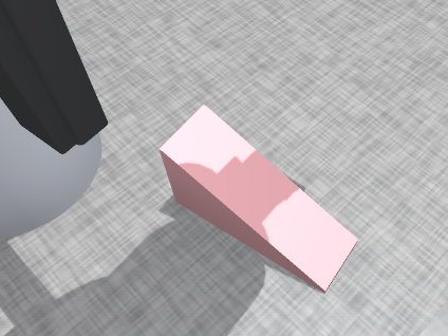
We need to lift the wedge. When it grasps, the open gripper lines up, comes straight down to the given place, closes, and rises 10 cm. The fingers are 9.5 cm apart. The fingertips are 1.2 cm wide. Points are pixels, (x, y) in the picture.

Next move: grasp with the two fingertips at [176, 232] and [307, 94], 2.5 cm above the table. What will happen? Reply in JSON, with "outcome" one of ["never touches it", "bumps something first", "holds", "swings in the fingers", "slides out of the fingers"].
{"outcome": "holds"}
